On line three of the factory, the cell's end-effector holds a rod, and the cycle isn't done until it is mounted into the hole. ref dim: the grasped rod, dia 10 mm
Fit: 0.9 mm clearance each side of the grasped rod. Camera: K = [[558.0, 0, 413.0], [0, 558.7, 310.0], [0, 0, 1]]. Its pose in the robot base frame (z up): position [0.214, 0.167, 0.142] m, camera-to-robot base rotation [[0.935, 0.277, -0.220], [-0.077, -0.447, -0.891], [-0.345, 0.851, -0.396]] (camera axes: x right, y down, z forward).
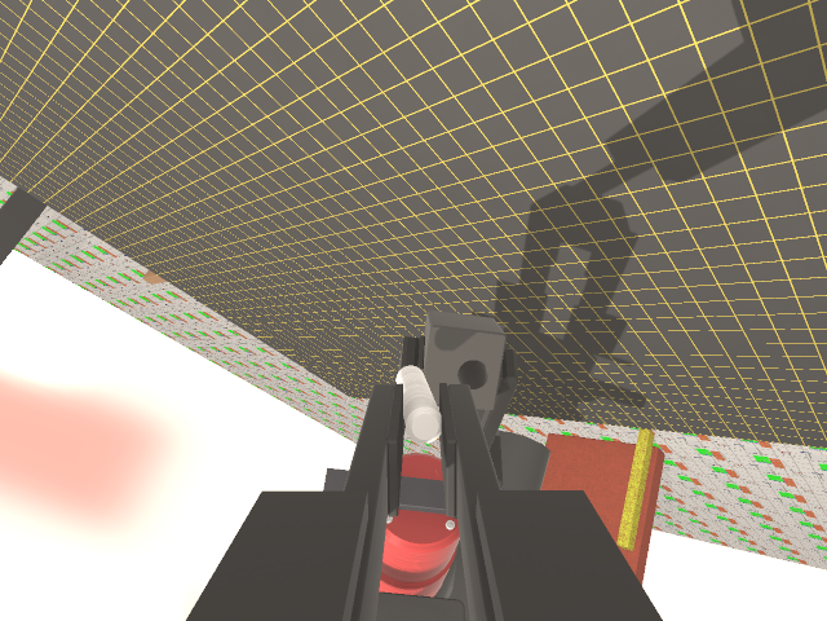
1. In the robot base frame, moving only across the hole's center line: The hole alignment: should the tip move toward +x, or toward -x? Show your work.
Move to the right ≈ 22.8 mm, along [0.86, 0.05, -0.51]
Move away from the viewer ≈ 8.1 mm, along [0.43, -0.62, 0.65]
x: 22.8 × 0.86 + 8.1 × 0.43 = 23.1 mm
=> +x
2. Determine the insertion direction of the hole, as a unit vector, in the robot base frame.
[-0.29, -0.78, -0.55]
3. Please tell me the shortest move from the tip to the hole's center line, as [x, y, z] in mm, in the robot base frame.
[23.0, -4.1, -6.4]
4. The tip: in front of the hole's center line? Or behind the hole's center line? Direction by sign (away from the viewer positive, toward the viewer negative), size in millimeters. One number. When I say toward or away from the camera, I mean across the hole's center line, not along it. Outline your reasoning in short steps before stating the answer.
Tip at (410, 378), hole at (473, 374)
Gap along the axis ≈ 12.3 mm
Pushed straight in, it lands at (409, 367)
Its miss has a component of 20.7 px toward the viewer
Scale that way ≈ 2.54 px/mm
Offset = 20.7 / 2.54 = 8.1 mm
=> -8.1
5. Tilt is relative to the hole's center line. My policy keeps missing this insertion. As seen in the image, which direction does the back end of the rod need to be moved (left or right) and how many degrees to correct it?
Left, 4 degrees
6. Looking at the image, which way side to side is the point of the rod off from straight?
Left
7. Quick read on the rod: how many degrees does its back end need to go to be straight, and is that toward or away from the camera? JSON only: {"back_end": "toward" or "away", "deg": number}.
{"back_end": "away", "deg": 4}
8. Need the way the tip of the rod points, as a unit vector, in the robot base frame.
[-0.33, -0.82, -0.46]
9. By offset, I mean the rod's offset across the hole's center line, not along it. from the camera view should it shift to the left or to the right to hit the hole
to the right
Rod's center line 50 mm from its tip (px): (424, 423)
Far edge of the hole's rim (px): (476, 389)
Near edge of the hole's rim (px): (470, 360)
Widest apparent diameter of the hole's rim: 31 px
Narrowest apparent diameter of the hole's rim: 29 px
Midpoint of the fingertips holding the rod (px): (421, 411)
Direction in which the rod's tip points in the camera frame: [-0.08, -0.12, 0.99]
